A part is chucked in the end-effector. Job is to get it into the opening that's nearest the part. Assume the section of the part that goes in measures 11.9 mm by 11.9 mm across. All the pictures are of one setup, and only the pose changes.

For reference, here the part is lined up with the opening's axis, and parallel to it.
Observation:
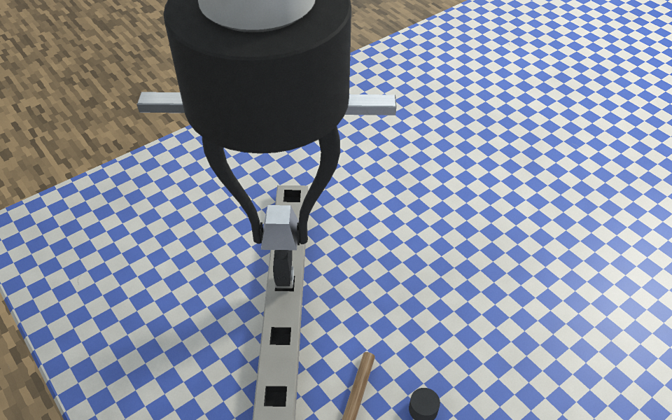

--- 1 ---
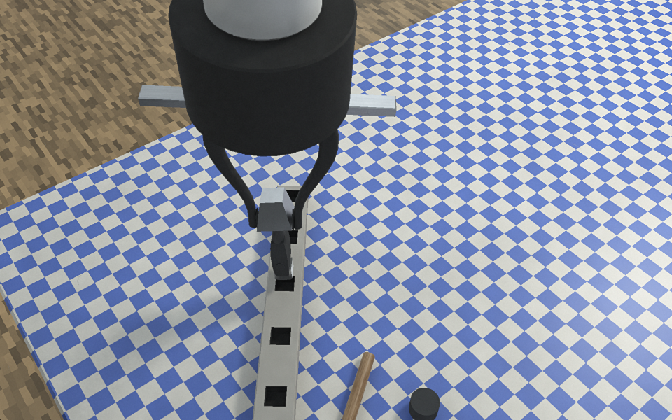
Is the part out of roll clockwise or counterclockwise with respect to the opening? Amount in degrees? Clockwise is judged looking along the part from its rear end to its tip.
0 degrees
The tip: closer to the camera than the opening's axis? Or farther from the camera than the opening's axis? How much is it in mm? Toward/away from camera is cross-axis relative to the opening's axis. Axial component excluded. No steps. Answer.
farther, 6 mm
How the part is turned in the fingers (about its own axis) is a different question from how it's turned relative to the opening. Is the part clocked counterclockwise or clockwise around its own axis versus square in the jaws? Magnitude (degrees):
clockwise, 1 degree
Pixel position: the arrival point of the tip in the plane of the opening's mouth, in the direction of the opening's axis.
(284, 276)

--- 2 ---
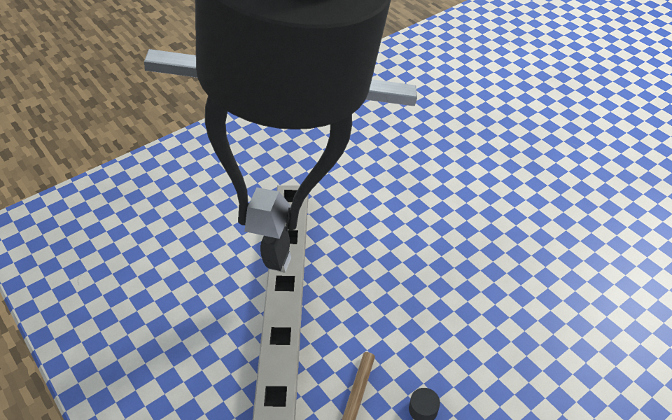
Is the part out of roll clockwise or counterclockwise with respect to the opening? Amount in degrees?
clockwise, 16 degrees
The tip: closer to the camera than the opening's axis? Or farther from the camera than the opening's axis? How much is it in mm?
0 mm
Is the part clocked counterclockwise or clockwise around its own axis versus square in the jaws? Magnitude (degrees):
clockwise, 15 degrees
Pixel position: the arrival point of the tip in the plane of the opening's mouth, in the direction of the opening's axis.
(282, 283)

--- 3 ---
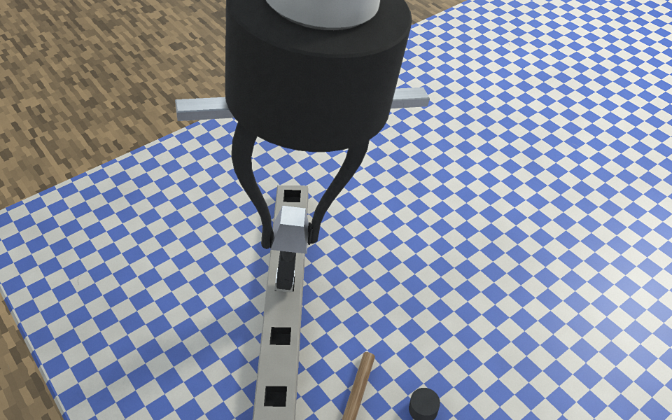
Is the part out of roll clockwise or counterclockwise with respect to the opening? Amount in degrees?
clockwise, 1 degree
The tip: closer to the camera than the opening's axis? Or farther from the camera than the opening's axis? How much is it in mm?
closer, 4 mm
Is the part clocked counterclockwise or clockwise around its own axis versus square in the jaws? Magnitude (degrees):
clockwise, 17 degrees
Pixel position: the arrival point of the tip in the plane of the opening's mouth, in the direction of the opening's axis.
(284, 288)

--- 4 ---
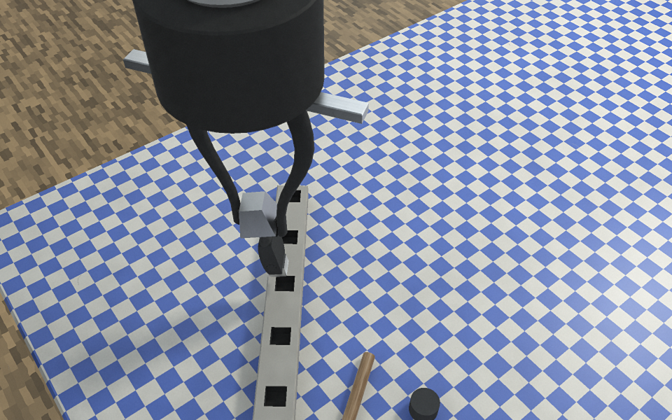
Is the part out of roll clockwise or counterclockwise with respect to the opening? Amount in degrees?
clockwise, 3 degrees
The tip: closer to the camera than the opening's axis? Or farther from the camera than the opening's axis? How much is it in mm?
farther, 3 mm
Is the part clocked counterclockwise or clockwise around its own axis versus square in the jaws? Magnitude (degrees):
counterclockwise, 17 degrees
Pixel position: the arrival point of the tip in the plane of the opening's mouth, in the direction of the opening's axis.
(281, 280)

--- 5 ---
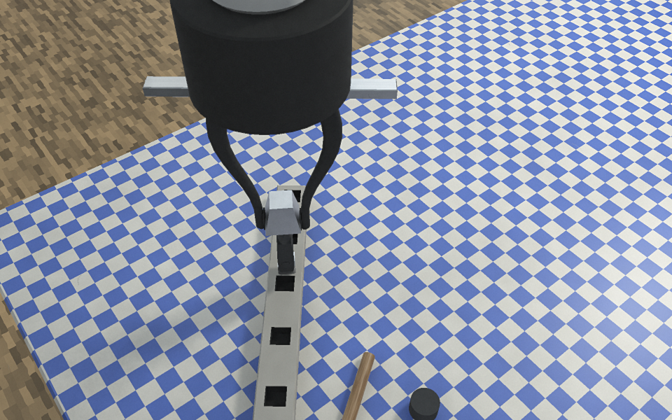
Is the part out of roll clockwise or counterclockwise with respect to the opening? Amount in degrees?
counterclockwise, 6 degrees
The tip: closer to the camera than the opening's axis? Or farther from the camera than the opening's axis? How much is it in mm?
farther, 10 mm
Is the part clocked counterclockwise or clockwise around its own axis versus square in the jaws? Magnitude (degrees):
counterclockwise, 6 degrees
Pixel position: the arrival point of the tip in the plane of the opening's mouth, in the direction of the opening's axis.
(287, 270)

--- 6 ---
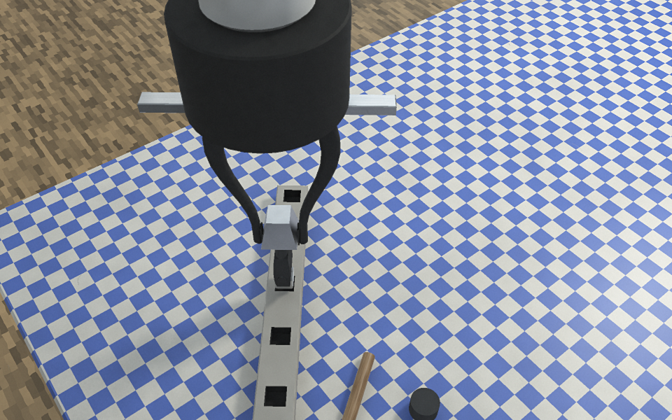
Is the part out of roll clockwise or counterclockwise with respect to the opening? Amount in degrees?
0 degrees
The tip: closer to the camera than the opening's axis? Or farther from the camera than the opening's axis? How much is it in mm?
0 mm
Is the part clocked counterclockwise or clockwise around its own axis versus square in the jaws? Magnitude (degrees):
0 degrees
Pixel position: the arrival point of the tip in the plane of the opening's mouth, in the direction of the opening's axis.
(285, 283)
